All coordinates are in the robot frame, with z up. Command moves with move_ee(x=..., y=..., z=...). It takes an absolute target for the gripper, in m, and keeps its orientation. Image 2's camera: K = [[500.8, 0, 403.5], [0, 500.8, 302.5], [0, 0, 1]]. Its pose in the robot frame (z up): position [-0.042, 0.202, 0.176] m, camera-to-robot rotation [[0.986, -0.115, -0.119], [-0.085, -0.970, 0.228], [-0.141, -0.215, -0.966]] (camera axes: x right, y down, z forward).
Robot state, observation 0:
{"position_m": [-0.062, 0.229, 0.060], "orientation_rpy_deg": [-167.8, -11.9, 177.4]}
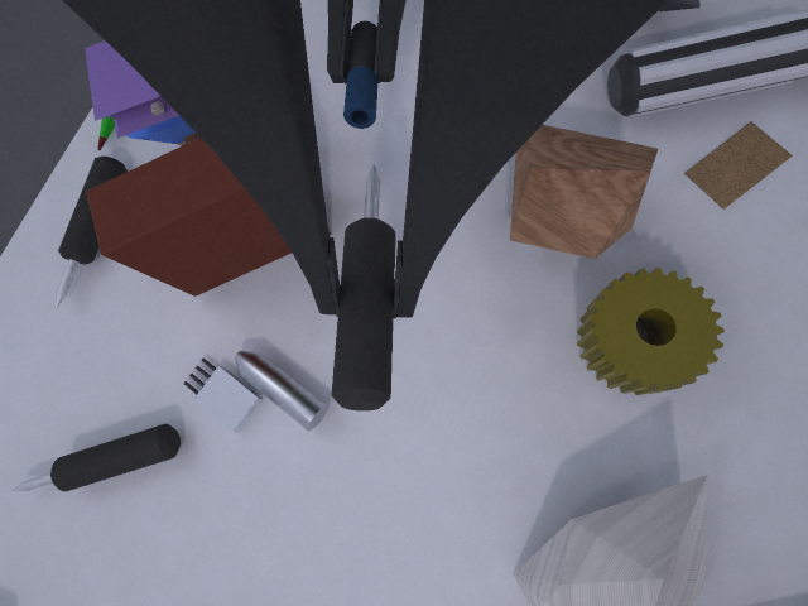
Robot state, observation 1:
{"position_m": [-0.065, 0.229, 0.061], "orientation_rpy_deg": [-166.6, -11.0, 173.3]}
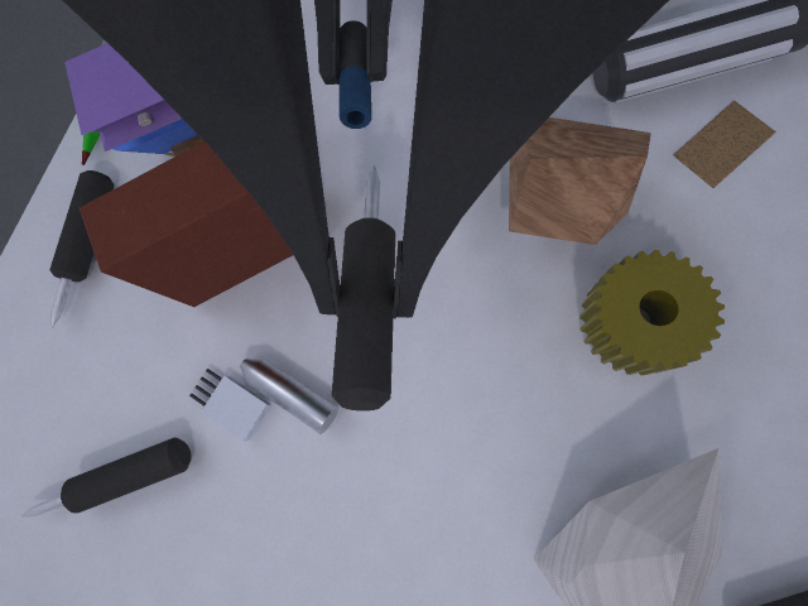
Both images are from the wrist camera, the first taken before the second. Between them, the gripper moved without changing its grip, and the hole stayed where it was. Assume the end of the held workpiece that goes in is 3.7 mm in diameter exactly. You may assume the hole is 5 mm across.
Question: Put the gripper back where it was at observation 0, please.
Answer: move_ee(x=-0.062, y=0.229, z=0.060)
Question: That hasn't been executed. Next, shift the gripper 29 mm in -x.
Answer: move_ee(x=-0.094, y=0.229, z=0.061)
